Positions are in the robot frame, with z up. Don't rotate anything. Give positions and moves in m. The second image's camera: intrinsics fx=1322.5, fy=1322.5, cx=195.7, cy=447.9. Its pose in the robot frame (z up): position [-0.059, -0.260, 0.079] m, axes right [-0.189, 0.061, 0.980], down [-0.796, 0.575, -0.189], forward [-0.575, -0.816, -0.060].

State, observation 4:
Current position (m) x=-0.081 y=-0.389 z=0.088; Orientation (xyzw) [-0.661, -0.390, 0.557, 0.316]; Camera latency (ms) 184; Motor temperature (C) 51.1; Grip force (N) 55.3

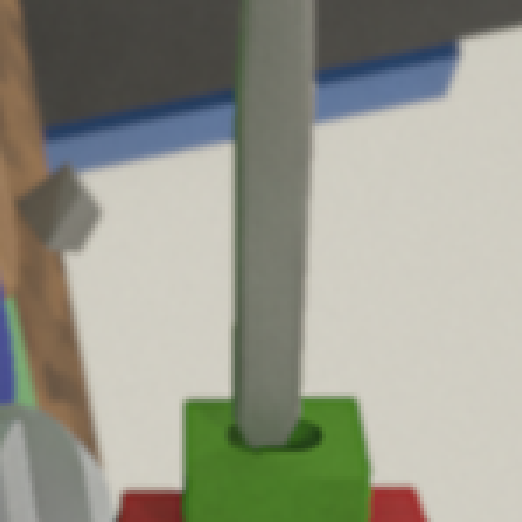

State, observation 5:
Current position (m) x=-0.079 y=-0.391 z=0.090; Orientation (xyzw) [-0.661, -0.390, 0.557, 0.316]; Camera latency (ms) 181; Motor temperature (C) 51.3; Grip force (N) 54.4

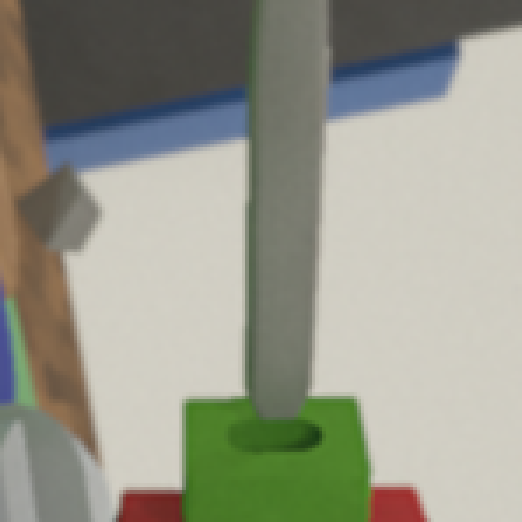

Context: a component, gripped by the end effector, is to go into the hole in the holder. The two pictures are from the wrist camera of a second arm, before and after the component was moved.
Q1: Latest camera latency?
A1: 181 ms

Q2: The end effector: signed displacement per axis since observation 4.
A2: x=0.002 y=-0.002 z=0.002

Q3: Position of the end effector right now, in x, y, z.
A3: x=-0.079 y=-0.391 z=0.090
